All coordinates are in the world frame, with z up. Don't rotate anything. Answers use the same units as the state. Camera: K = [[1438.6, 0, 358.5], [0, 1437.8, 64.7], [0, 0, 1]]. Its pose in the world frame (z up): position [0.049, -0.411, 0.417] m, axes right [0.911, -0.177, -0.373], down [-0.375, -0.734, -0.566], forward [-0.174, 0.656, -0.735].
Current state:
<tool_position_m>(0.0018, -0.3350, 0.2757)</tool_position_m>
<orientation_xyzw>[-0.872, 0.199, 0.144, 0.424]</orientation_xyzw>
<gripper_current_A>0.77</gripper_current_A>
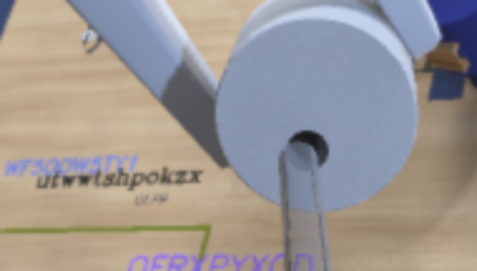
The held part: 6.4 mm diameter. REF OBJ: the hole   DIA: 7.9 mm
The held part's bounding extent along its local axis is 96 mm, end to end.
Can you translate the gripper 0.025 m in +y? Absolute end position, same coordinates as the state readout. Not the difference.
(0.0018, -0.3100, 0.2757)
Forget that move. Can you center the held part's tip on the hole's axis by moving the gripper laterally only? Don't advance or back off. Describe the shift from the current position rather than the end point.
(-0.0021, -0.0035, -0.0046)
